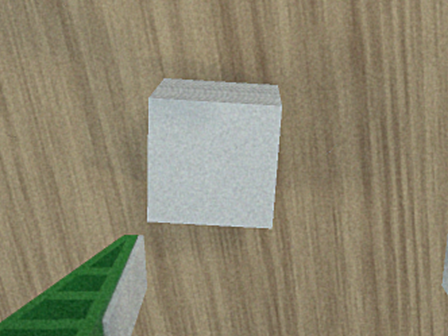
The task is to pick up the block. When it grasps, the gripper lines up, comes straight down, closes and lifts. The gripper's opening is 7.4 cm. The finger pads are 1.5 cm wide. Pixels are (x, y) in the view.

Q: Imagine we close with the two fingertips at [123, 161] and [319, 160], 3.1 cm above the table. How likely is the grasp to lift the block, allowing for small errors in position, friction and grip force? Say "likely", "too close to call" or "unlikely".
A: too close to call
